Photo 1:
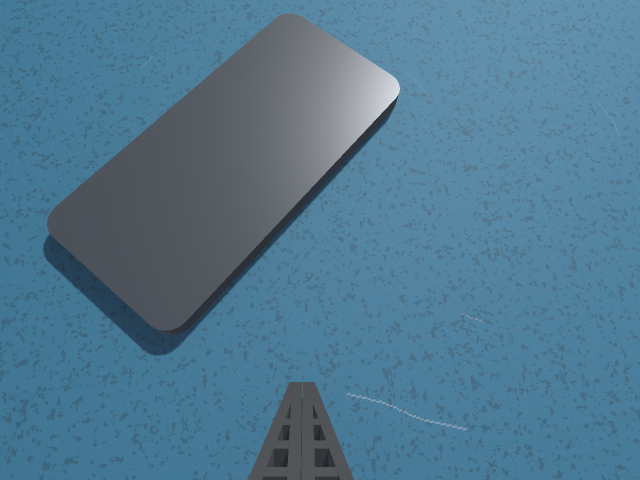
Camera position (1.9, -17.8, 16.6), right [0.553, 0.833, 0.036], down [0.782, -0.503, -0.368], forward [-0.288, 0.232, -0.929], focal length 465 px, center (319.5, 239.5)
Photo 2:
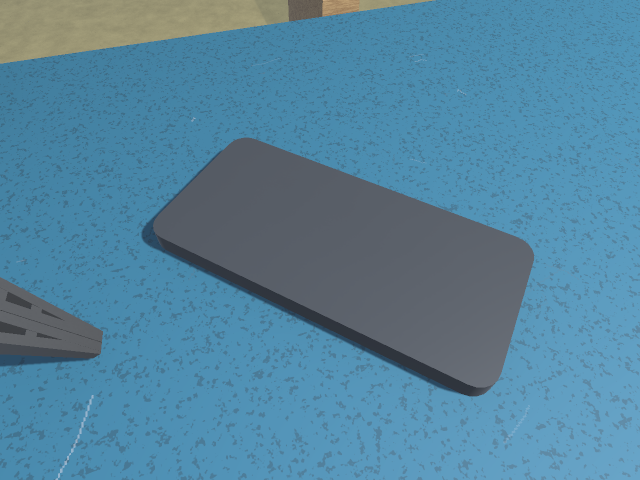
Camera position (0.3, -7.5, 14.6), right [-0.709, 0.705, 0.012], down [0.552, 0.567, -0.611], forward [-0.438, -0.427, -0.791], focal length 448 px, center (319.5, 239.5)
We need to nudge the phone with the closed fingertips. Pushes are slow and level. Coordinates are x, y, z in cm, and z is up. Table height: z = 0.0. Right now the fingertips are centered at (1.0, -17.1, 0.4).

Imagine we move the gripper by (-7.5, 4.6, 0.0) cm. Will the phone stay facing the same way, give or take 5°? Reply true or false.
false

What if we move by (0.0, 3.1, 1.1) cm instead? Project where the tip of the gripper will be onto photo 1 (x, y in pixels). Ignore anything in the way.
(382, 330)

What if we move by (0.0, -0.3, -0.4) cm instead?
(293, 394)
